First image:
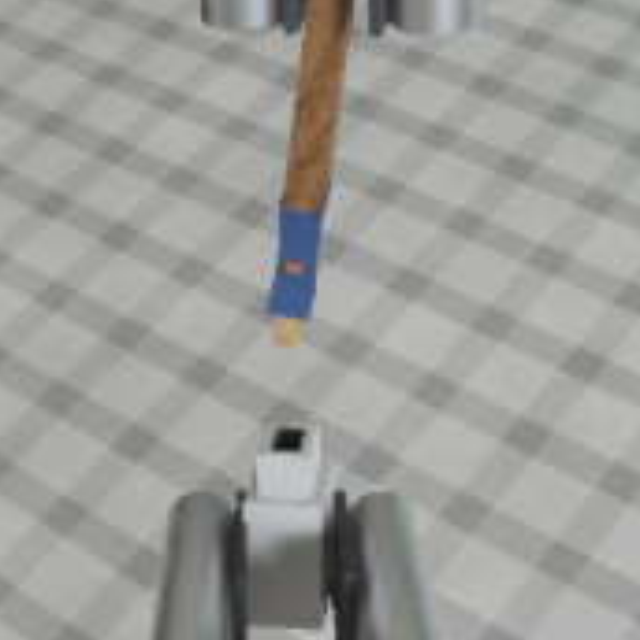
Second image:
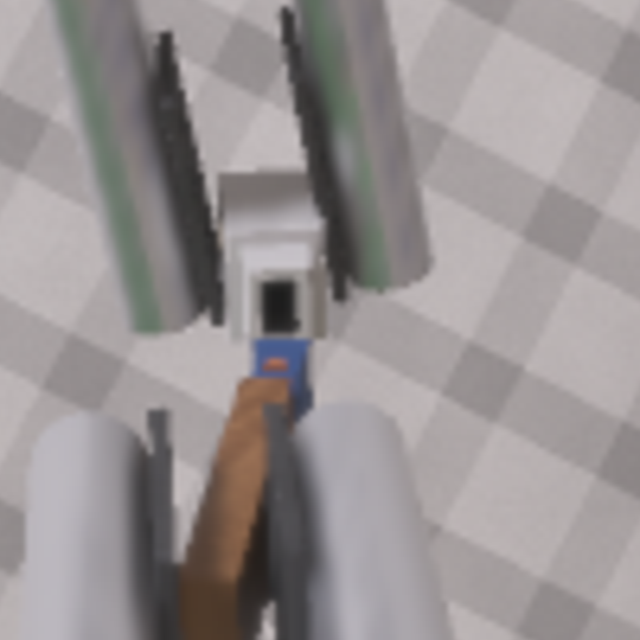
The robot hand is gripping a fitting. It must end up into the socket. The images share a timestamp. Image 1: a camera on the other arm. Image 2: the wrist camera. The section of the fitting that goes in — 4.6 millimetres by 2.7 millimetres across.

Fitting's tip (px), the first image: [286, 337]
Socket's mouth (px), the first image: [288, 439]
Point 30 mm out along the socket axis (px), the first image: [283, 204]
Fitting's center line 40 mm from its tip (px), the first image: [331, 8]
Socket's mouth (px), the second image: [279, 307]
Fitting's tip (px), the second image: [288, 362]
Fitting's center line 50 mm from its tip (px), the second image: [226, 584]
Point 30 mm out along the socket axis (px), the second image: [301, 436]
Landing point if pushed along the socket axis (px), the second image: [279, 307]
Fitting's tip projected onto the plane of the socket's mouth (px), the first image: [289, 439]

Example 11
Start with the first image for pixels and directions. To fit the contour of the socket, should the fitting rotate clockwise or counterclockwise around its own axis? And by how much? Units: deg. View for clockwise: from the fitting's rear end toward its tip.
Can't tell exactly from this view: probably between 13 degrees clockwise and 20 degrees counterclockwise. I'd look again from closer, or from another side.

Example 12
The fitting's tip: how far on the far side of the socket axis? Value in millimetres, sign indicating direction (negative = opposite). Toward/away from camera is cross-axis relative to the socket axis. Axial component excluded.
0.0

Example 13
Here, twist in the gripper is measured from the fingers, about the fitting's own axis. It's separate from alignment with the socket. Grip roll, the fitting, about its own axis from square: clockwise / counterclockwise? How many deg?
Unclear from this view: somewhere between 23 degrees clockwise and 10 degrees counterclockwise. I'd look again from closer, or from another side.

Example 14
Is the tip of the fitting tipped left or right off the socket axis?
Left

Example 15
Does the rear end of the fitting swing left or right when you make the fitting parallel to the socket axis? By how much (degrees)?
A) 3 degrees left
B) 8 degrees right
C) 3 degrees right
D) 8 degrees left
D

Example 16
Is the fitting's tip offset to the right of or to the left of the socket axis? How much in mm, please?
Right, 0.1 mm
